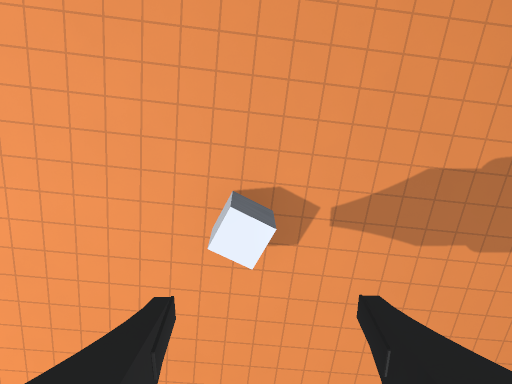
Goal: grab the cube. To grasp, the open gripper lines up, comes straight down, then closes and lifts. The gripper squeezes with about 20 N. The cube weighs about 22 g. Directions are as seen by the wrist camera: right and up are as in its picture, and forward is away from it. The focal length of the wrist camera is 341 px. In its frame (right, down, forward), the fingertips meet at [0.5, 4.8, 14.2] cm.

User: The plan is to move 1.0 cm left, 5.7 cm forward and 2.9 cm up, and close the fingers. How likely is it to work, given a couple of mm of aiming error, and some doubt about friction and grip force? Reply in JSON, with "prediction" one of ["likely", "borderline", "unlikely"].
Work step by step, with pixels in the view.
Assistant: Open fingertips: [180, 224] and [310, 223]
Their height above the table: 2.1 cm
Way in: clear.
The fingers overlap it by 0.8 cm from their tips.
Width at the pads: 3.5 cm
Once gripped, the pads press on it about 10° from head-on.
Weight: about 22 g
Center of mass: [242, 228], 0.6 cm horizontally from the middle of where it's gripped
The pads can hold that.
Answer: {"prediction": "likely"}

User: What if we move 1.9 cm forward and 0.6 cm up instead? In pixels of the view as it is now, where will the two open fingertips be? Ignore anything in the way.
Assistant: [184, 279] and [345, 278]

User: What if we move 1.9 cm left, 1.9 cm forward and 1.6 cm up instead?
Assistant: [144, 258] and [306, 258]
